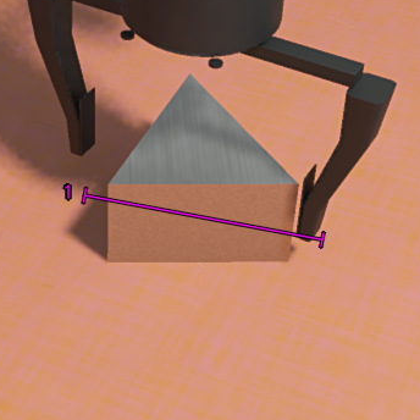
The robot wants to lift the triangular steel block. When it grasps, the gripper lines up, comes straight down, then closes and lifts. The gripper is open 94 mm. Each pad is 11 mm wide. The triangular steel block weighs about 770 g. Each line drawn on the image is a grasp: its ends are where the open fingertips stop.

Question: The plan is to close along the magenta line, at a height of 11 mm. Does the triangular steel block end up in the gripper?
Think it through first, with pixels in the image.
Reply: Open fingertips: (84, 195) and (322, 239)
Way in: clear.
The fingers overlap it by 27 mm from their tips.
Width at the pads: 63 mm
Once gripped, the pads press on it about 5° from head-on.
Weight: about 770 g
Center of mass: (196, 183), 15 mm horizontally from the middle of where it's gripped
The pads can hold that.
Answer: Yes.
